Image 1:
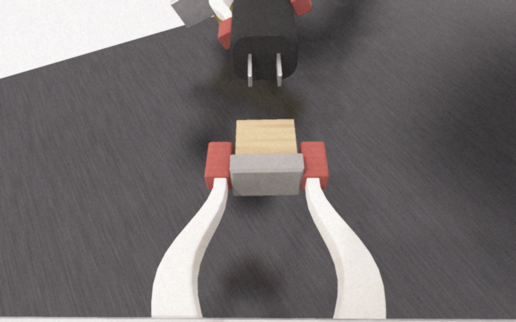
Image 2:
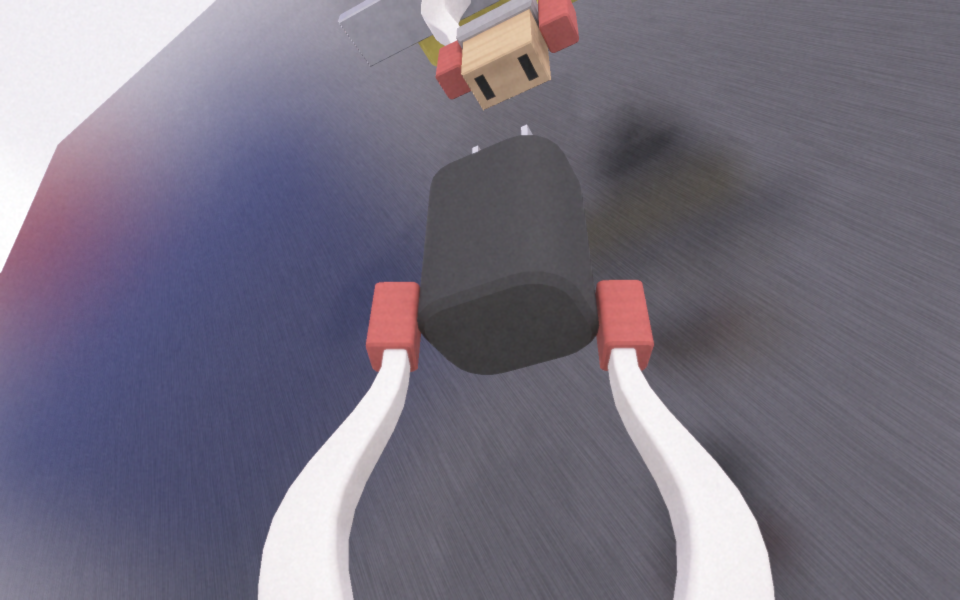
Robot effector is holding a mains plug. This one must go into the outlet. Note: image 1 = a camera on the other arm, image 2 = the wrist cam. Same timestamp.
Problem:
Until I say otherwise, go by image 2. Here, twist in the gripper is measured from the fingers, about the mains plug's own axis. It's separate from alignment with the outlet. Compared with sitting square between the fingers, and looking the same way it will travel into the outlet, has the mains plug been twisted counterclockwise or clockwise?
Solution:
counterclockwise
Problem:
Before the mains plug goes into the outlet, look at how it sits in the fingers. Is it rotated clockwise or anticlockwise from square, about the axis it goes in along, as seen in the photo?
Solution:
It's rotated anticlockwise from square.
